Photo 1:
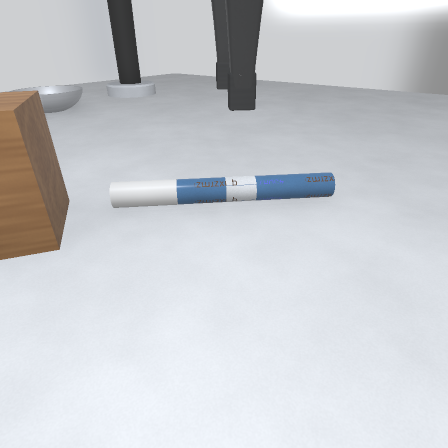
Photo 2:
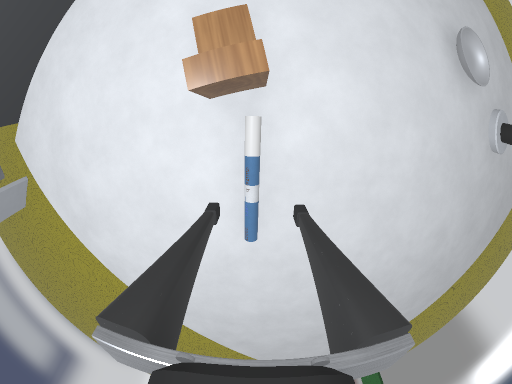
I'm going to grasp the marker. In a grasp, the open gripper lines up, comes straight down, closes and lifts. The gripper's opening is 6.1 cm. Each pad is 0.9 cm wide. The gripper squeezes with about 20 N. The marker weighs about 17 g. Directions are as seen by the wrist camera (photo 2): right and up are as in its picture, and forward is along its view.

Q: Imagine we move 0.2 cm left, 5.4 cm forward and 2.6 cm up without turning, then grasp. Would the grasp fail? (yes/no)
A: no

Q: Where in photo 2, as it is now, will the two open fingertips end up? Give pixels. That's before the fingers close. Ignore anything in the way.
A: [226, 181] and [282, 182]

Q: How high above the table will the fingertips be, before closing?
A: 0.4 cm

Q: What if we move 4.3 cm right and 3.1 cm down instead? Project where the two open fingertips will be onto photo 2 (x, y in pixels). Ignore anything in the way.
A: [271, 245] and [339, 244]

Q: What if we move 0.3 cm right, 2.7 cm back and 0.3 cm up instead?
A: [217, 208] and [305, 210]
